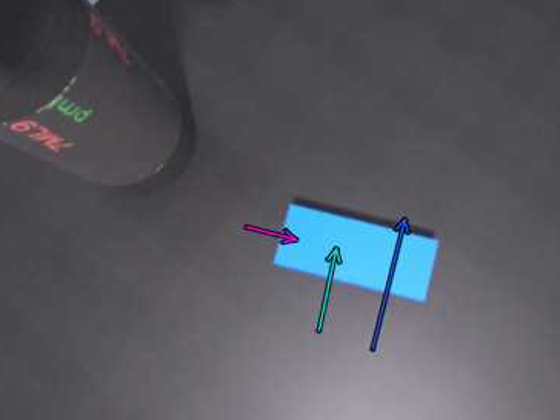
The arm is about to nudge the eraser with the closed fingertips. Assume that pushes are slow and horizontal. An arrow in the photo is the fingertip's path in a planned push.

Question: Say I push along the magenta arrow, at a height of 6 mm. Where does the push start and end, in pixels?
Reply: From [246, 227] to [295, 239]

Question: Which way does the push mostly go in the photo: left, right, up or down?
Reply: right

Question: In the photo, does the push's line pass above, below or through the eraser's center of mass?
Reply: Through it

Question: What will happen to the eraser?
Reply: It slides along with almost no turn.
